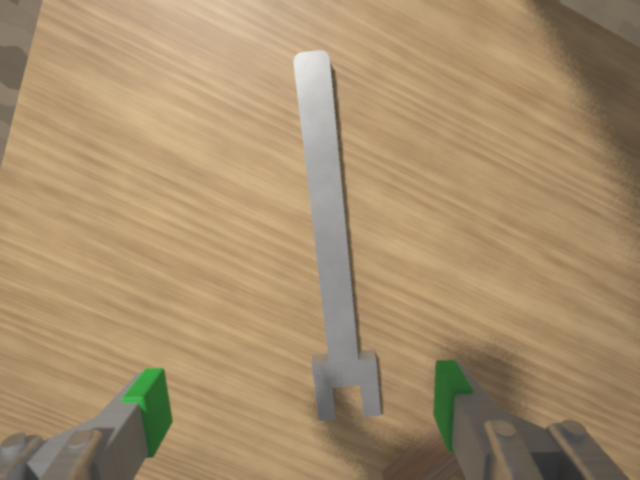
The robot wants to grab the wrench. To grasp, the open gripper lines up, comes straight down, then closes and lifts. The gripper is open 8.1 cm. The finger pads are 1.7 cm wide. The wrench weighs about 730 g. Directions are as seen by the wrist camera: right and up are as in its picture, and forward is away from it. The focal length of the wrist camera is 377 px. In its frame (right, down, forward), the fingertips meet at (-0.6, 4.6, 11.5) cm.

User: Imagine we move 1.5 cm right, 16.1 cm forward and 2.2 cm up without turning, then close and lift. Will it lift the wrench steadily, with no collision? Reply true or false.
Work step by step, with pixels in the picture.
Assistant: Open fingertips: (277, 274) and (387, 271)
Their height above the table: 0.9 cm
Way in: clear.
The fingers overlap it by 0.4 cm from their tips.
Width at the pads: 2.3 cm
Once gripped, the pads press on it head-on.
Weight: about 730 g
Center of mass: (334, 271), 0.1 cm horizontally from the middle of where it's gripped
The pads can hold that.
Answer: true

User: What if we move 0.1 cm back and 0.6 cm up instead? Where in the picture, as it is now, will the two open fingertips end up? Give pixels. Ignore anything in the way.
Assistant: (168, 377) and (434, 370)

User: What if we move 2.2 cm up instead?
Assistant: (169, 323) and (433, 315)
